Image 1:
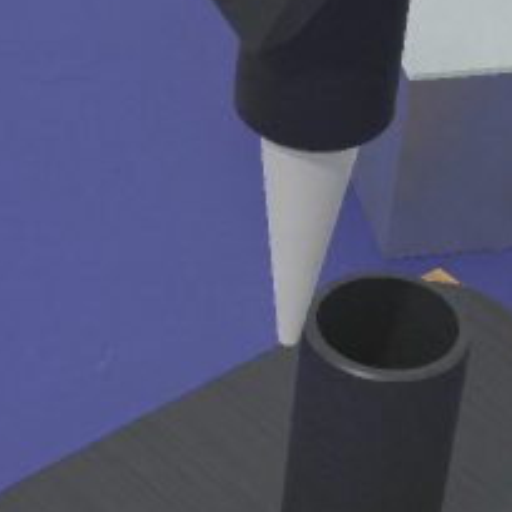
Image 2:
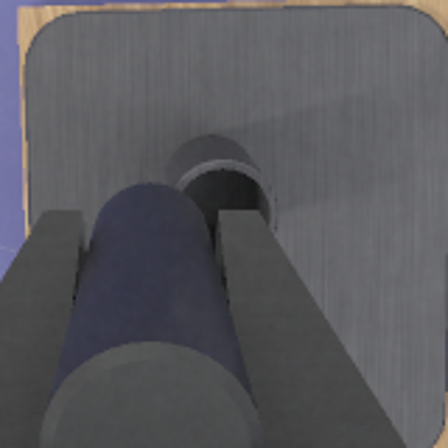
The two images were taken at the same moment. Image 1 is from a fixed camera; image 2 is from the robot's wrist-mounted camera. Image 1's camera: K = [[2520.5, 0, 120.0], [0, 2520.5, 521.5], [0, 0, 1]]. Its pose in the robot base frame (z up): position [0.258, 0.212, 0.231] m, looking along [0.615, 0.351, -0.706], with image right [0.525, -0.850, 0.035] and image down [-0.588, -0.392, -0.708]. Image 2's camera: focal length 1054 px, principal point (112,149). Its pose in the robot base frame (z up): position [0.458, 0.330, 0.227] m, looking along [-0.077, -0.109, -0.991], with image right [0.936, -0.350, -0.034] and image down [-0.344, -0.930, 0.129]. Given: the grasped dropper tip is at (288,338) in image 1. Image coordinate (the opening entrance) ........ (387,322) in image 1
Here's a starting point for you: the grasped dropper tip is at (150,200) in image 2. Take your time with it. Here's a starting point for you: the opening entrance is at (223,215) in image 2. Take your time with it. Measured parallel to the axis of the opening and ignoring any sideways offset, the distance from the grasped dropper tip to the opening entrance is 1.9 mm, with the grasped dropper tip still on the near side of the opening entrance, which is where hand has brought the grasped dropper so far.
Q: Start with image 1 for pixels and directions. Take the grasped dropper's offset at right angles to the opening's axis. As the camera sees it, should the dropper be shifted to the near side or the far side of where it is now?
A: the far side
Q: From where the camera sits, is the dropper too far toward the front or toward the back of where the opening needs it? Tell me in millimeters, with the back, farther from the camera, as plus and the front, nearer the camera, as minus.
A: -7 mm
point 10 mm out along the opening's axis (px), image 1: (398,251)
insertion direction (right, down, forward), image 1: [-0.04, 0.71, 0.71]
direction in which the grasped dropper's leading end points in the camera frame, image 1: [-0.04, 0.71, 0.71]
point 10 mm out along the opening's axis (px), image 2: (227,227)
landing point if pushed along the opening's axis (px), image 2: (150,198)
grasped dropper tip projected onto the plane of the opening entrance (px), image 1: (287,351)
